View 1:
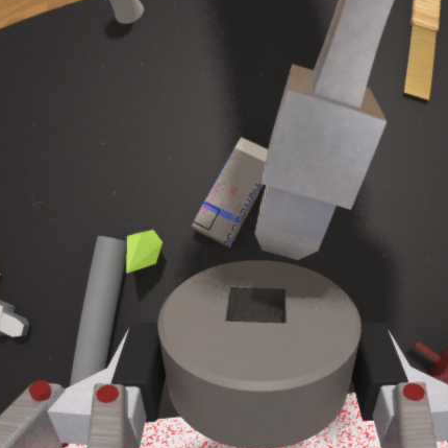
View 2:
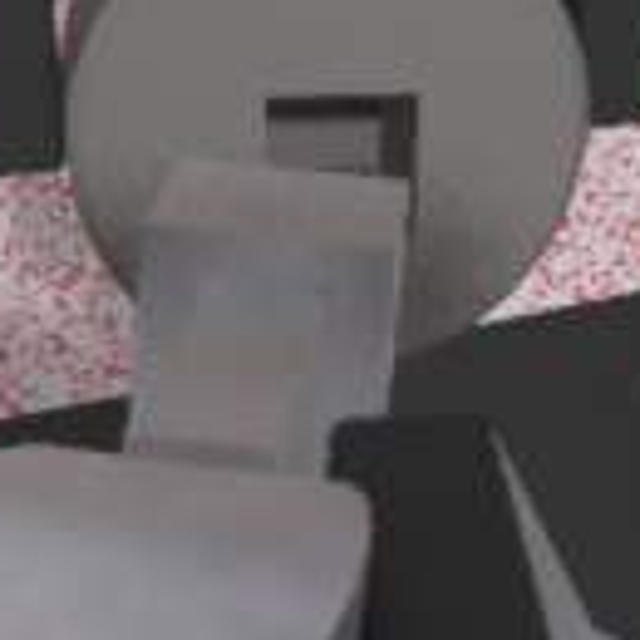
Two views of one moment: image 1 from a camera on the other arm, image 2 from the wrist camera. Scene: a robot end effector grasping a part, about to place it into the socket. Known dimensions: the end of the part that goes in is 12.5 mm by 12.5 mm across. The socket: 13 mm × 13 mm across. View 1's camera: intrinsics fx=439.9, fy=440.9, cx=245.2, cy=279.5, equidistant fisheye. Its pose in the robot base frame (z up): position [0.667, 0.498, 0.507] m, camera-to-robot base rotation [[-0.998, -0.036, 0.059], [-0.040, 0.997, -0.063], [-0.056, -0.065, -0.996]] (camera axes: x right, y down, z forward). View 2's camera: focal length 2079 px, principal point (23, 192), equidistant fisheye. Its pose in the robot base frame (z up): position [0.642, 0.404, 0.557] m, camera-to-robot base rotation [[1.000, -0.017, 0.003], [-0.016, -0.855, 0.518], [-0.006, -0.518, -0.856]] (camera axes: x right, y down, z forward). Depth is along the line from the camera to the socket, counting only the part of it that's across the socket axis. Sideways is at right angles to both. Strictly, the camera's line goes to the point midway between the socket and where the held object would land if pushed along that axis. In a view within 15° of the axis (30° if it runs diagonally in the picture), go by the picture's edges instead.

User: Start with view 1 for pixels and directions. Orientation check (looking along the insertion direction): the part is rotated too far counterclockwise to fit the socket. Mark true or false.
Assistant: False
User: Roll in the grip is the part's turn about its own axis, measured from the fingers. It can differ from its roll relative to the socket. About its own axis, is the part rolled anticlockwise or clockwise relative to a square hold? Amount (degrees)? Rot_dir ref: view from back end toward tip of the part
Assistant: 3.9 degrees clockwise
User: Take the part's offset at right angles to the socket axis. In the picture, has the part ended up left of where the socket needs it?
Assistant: No
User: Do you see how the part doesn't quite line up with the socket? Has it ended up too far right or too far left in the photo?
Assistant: It's ended up too far right.
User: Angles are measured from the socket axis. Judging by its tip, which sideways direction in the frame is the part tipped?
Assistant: Left
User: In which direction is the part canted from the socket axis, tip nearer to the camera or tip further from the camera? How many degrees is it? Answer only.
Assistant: 6.3 degrees further
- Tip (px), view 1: (281, 244)
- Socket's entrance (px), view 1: (256, 303)
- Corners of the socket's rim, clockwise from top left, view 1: (230, 286), (285, 288), (286, 322), (225, 320)
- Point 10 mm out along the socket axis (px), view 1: (257, 265)
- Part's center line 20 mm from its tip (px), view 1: (310, 159)
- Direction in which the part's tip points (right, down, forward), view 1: [-0.23, 0.74, 0.64]
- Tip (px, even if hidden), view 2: (309, 241)
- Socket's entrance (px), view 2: (341, 169)
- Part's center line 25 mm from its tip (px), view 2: (272, 347)
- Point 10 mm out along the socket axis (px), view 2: (360, 213)
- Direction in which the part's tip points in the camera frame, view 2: [0.23, -0.26, 0.94]
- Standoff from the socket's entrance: 15.3 mm
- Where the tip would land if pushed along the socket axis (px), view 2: (284, 172)
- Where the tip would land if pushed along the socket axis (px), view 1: (278, 303)
